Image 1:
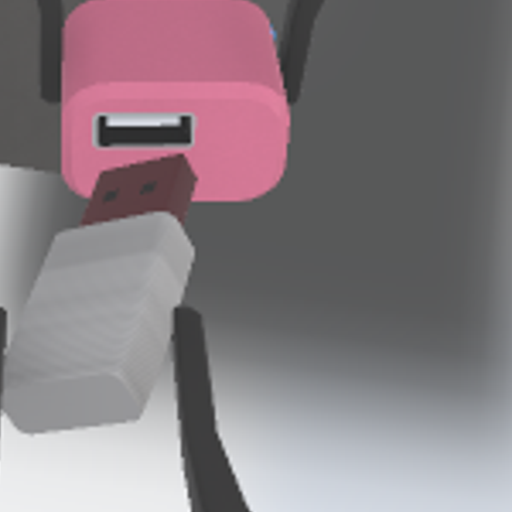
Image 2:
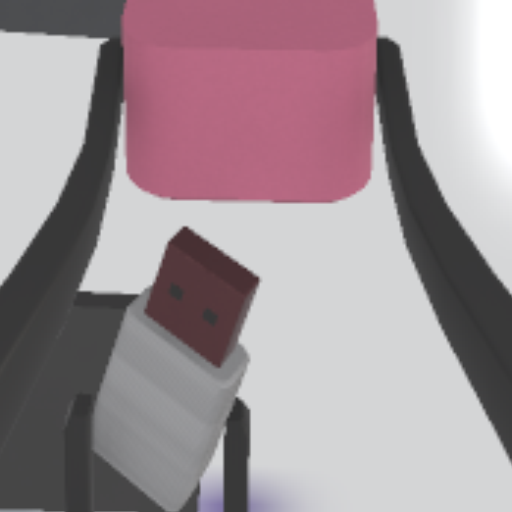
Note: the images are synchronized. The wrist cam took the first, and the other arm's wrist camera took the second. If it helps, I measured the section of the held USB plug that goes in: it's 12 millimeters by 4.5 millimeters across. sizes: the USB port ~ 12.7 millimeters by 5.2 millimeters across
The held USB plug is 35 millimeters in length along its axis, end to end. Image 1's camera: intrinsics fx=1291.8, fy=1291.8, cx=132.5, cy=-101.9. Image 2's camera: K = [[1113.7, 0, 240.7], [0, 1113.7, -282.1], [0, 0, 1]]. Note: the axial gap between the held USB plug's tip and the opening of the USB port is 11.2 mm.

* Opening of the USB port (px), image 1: [144, 130]
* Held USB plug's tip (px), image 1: [148, 174]
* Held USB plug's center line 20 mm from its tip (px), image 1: [106, 293]
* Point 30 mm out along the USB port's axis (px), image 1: [154, 301]
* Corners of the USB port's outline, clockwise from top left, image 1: [96, 115], [192, 115], [190, 145], [96, 145]
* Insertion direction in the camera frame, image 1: [-0.03, -0.49, 0.87]
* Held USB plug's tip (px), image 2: [214, 259]
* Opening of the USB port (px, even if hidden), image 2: [214, 172]
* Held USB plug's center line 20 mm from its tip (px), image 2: [172, 377]
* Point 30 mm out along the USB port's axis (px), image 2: [214, 365]
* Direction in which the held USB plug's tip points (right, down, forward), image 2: [0.28, -0.92, -0.29]
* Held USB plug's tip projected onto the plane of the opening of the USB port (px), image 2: [214, 184]
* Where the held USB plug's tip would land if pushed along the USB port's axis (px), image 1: [145, 117]
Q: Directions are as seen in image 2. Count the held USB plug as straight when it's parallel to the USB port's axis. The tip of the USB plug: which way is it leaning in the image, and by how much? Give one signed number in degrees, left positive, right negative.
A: -16°
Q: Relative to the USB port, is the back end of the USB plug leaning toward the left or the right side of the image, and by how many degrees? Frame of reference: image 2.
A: Toward the left side, 16 degrees
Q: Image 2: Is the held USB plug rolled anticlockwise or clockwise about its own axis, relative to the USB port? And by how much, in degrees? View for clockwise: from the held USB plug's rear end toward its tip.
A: 28° anticlockwise
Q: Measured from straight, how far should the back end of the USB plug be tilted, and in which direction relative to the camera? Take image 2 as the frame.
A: 2°, toward the camera
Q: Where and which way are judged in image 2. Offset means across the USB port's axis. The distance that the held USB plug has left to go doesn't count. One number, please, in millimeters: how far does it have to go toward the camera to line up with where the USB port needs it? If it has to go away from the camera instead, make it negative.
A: -2 mm
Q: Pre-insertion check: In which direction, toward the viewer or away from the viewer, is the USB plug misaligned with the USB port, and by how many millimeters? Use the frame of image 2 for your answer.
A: Toward the viewer, 2 mm
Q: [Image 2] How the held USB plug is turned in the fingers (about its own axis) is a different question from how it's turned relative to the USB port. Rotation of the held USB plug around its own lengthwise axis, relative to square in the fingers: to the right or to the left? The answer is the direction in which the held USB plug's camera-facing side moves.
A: Left
